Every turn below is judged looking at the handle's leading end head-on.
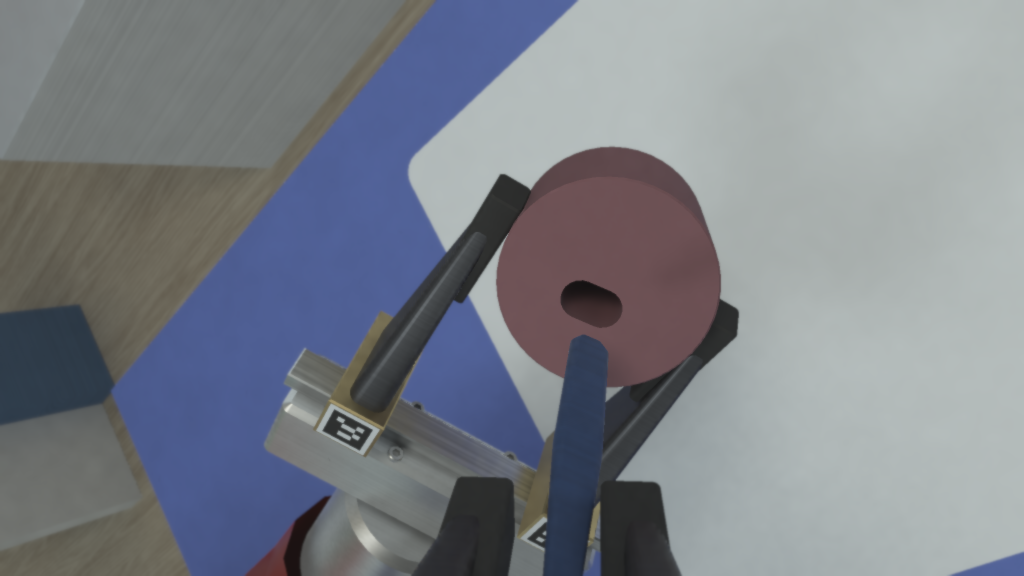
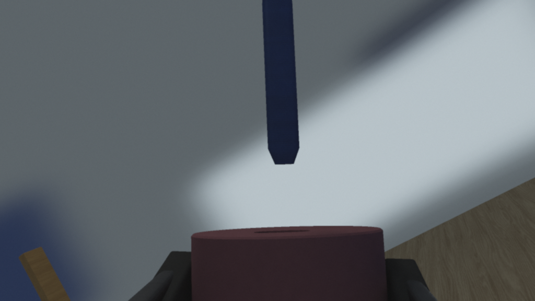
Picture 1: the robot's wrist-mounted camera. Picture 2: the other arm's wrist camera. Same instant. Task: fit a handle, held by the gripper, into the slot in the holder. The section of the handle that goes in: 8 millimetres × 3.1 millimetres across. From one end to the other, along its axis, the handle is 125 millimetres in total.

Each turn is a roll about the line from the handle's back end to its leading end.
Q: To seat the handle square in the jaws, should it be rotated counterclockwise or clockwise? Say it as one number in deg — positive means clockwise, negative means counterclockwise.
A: 24
